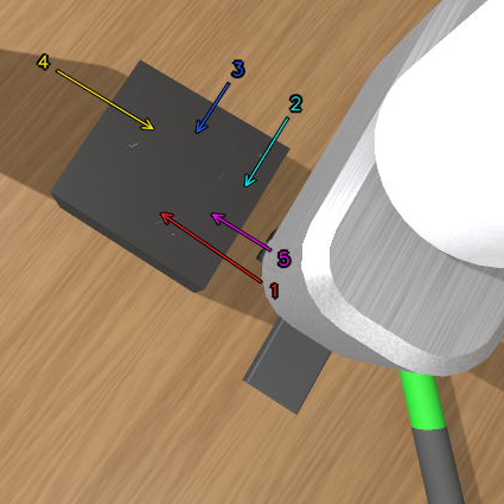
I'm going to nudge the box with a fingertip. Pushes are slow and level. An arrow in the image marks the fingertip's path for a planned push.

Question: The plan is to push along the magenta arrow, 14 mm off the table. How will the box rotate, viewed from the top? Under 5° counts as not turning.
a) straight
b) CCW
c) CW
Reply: a
